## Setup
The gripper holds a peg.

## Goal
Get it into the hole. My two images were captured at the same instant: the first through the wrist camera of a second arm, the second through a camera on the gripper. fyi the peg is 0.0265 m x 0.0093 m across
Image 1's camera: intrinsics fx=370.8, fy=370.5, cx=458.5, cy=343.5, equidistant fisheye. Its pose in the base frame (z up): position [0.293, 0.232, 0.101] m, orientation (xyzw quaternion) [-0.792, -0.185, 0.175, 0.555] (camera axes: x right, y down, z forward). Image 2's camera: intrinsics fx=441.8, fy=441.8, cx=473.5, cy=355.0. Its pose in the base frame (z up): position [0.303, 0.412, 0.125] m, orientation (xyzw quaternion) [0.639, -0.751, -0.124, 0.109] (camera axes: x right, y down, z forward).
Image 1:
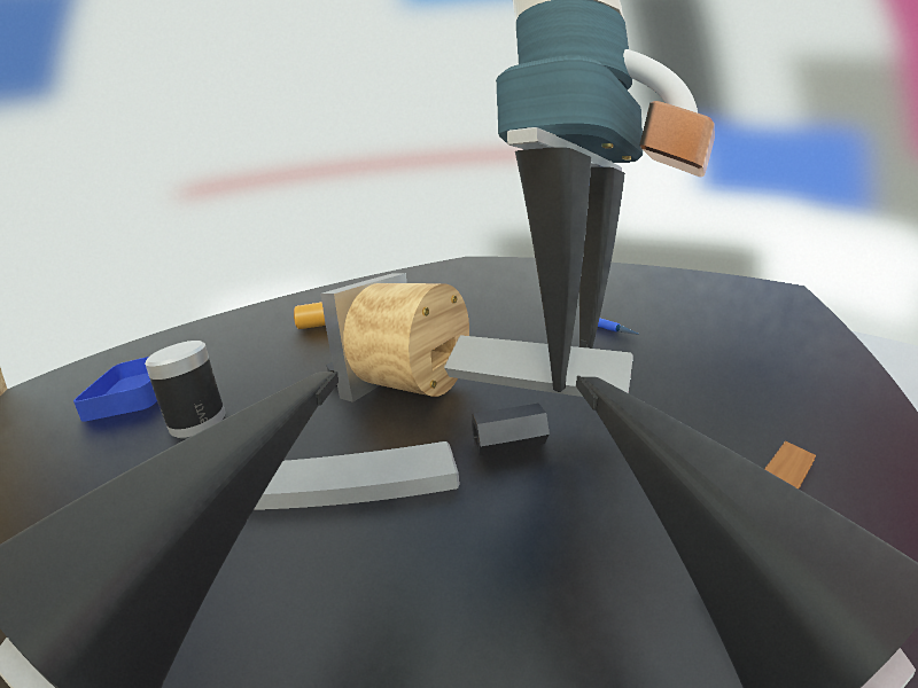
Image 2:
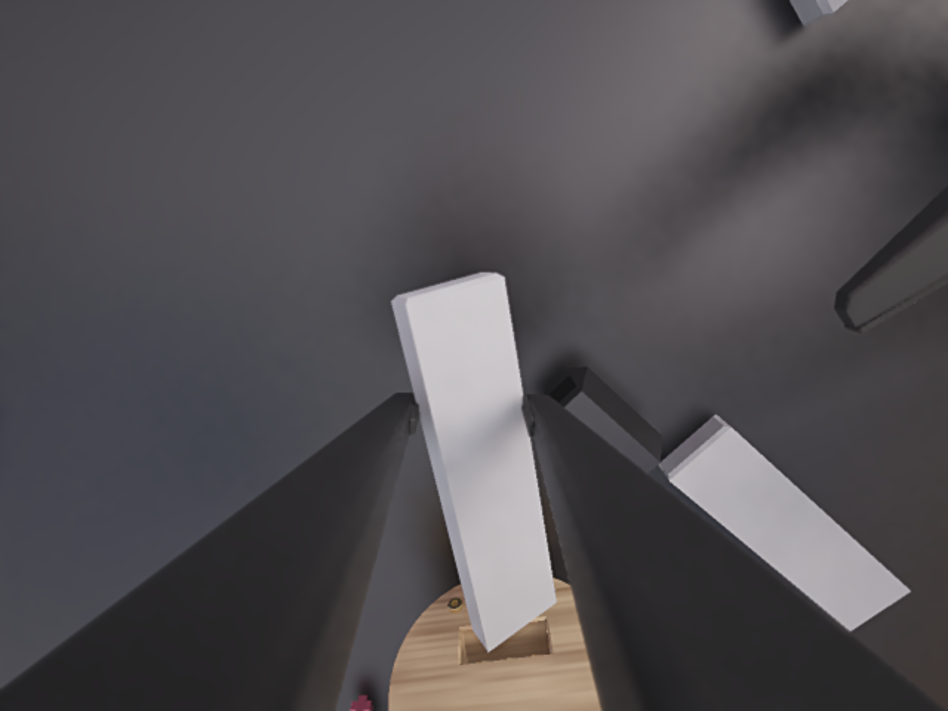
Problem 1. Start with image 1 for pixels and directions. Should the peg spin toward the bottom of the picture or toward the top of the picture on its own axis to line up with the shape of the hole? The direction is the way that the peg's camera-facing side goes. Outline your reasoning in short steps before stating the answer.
Across its leading end, its midline runs from (445, 370) to (460, 341)
Matched to the hole, that would run from (443, 362) to (462, 349)
So it's rolled about 31° toward the bottom of the picture
Answer: up

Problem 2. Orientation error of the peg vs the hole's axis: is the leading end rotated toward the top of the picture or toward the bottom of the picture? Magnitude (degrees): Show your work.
Leading end at (453, 355)
50 mm back along its center line: (528, 365)
If it were straight, that would be at (528, 365)
The difference has a component of 0.4 px toward the top of the picture
At about 1.73 px/mm, that's 0.4 / 1.73 = 0.2 mm
Its back end leans asin(0.2 / 50) = 0° that way
Answer: 0 degrees

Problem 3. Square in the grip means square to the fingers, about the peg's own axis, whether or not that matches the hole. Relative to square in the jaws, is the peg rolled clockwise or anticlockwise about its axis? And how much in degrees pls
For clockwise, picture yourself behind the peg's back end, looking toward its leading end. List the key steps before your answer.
Across its leading end, its midline runs from (445, 370) to (460, 341)
Square in the fingers, that would run from (443, 362) to (462, 349)
So it's rolled about 31° anticlockwise
Answer: 31 degrees anticlockwise

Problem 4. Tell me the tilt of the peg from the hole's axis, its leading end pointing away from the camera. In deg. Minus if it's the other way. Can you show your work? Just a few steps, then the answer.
Leading end at (453, 355)
50 mm back along its center line: (528, 365)
If it were straight, that would be at (528, 365)
The difference has a component of 0.6 px further from the camera
At about 0.53 px/mm, that's 0.6 / 0.53 = 1.1 mm
Its back end leans asin(1.1 / 50) = 1° that way, so its leading end points nearer to the camera
Answer: -1

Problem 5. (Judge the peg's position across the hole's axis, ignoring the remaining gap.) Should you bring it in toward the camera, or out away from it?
Out away from it

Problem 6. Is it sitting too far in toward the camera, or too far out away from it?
Too far in toward the camera
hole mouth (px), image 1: (444, 352)
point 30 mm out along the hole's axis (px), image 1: (485, 358)
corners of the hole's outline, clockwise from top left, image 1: (431, 351), (454, 337), (455, 353), (433, 369)
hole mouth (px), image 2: (503, 639)
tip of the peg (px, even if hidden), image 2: (515, 618)
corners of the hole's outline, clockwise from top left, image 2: (460, 628), (544, 618), (550, 651), (460, 662)
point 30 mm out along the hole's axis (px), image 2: (490, 568)
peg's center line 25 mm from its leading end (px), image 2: (503, 557)
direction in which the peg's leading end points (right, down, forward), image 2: [0.18, 0.93, 0.32]
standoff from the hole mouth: 9.9 mm
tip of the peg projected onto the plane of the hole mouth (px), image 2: (519, 641)
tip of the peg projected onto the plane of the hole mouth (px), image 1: (439, 353)

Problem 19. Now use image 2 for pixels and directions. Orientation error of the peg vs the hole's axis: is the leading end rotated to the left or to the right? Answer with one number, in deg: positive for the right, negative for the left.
1

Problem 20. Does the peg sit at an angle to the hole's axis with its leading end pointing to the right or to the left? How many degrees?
1 degree right

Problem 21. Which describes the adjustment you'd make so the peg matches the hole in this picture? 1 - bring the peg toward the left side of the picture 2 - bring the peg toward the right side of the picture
1

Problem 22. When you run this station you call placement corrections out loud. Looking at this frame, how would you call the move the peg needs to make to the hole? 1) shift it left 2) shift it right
1
